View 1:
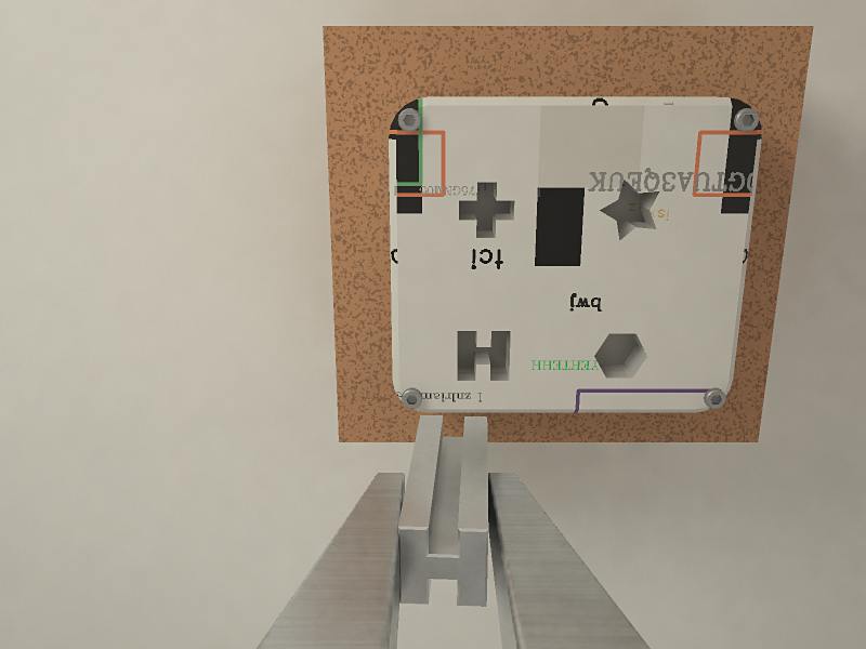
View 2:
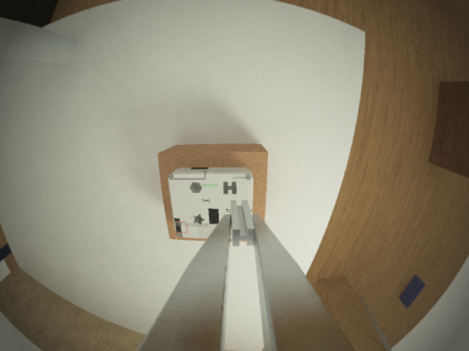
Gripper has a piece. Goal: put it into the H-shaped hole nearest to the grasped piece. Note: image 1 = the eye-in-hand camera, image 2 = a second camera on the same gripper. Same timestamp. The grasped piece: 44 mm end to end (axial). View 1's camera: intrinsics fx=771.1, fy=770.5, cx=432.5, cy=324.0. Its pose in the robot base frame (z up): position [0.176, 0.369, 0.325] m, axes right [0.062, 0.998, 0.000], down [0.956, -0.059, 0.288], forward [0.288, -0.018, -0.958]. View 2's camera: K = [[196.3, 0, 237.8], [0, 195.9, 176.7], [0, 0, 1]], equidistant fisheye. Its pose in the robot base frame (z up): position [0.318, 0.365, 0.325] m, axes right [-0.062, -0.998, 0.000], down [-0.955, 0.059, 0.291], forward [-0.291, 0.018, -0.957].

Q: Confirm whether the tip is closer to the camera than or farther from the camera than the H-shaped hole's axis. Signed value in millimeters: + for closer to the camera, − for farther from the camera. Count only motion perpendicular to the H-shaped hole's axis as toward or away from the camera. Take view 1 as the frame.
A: -0.5
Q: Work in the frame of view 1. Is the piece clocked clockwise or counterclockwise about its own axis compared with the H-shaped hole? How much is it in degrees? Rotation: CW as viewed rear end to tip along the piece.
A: 0 degrees
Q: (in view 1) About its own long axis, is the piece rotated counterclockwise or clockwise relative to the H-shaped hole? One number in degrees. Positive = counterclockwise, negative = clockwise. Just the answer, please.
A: 0
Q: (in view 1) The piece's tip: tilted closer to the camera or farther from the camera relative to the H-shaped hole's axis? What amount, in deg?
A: 1 degree farther
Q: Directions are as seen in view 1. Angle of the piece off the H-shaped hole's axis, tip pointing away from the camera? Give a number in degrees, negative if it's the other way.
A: 1
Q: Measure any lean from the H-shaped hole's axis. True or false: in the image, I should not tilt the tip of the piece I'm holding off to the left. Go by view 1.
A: False
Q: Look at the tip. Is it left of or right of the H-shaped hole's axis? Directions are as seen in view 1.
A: left
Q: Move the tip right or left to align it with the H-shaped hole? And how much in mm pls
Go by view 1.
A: 9.7 mm right
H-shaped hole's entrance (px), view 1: (483, 356)
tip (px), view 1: (453, 445)
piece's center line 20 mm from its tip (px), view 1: (449, 492)
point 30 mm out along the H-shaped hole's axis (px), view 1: (491, 397)
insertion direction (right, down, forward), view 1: [0.00, -0.29, 0.96]
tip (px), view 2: (238, 207)
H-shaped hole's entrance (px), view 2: (229, 187)
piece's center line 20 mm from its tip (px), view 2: (240, 219)
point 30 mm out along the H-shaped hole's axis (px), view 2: (228, 198)
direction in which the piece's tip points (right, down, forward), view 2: [-0.06, -0.30, 0.95]
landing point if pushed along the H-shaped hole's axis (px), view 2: (238, 186)
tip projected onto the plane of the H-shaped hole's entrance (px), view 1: (448, 361)
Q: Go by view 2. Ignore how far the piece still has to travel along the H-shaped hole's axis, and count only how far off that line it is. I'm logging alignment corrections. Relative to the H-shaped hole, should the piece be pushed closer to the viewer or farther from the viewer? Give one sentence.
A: It should be pushed farther from the viewer.
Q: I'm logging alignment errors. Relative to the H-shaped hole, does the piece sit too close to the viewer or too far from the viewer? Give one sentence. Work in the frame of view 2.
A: It sits too close to the viewer.
